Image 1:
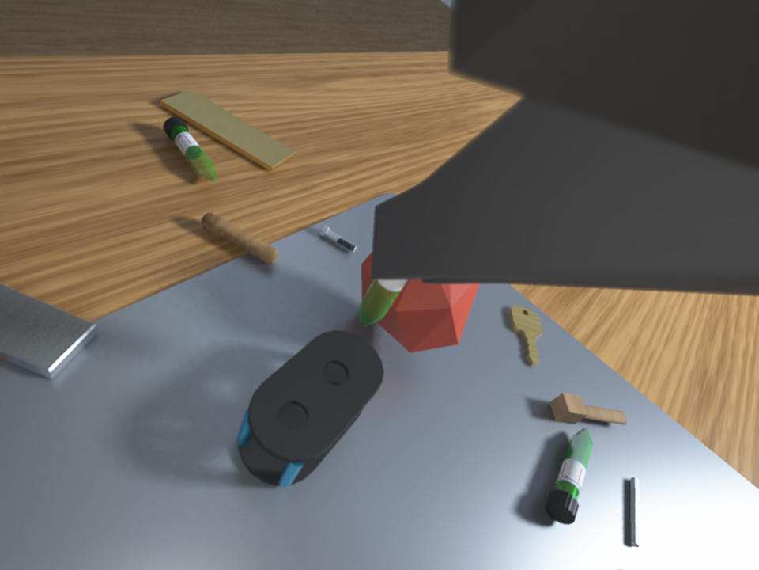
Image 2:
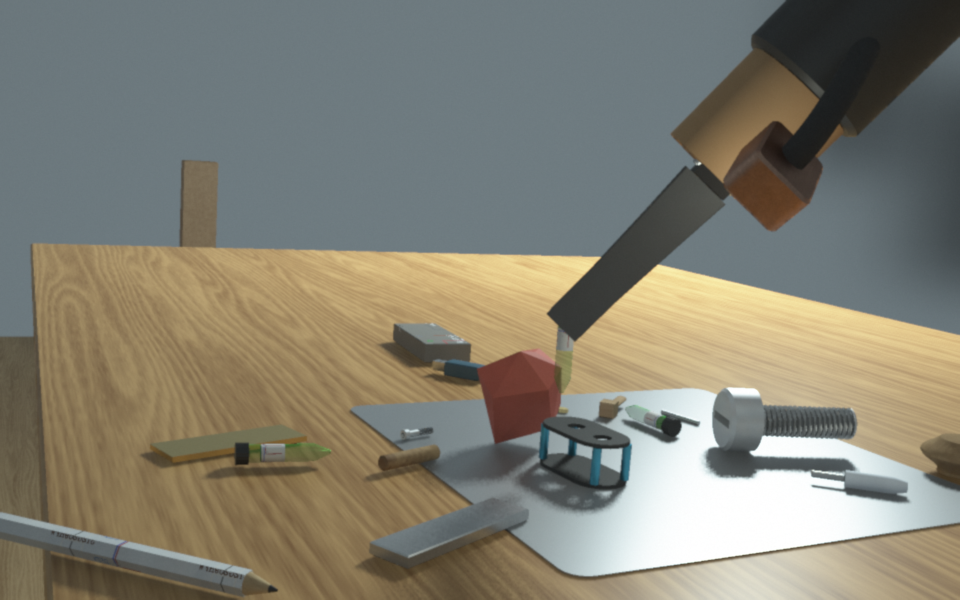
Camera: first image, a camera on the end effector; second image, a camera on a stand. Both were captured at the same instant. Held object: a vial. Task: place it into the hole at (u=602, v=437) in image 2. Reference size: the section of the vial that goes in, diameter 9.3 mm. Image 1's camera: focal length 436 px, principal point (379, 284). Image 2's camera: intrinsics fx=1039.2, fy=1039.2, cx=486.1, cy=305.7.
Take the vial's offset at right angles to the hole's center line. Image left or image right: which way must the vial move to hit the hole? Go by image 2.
Image right

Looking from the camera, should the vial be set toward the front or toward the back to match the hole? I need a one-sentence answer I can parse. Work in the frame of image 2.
It should be set toward the front.

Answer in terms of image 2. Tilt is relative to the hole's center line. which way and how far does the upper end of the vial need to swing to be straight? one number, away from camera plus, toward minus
-3°

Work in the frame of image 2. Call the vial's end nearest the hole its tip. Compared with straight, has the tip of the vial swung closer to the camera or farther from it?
closer
